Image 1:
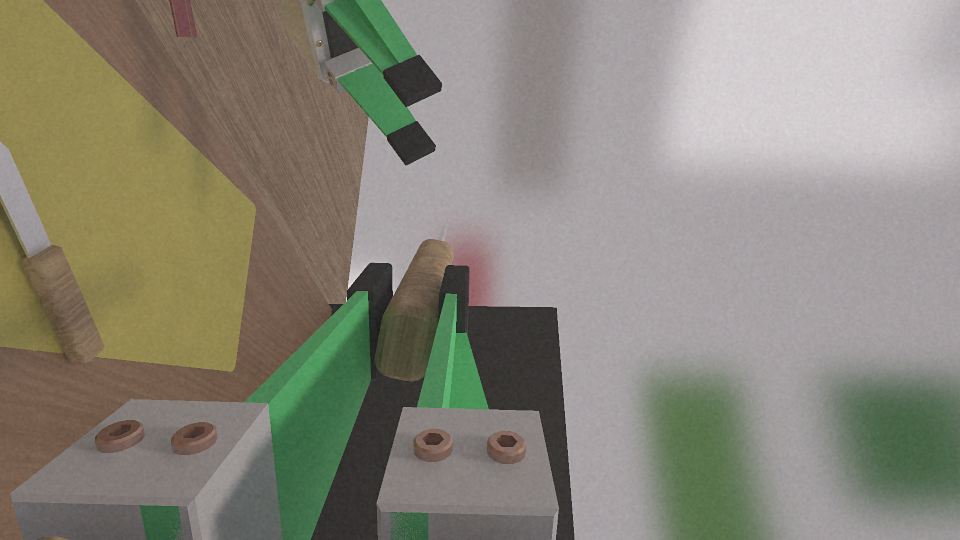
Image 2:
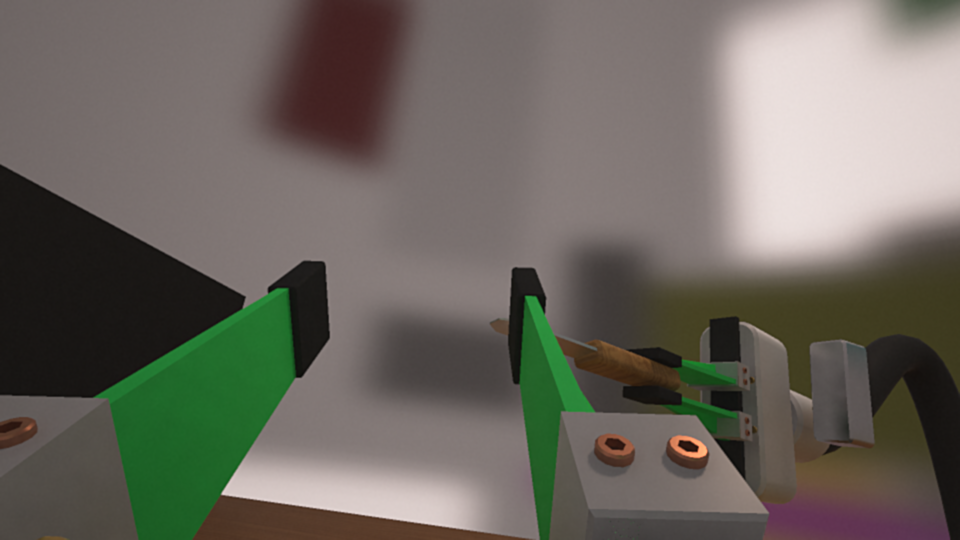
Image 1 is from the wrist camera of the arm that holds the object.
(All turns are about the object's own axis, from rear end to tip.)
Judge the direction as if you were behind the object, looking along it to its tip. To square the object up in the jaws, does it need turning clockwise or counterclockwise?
Counterclockwise
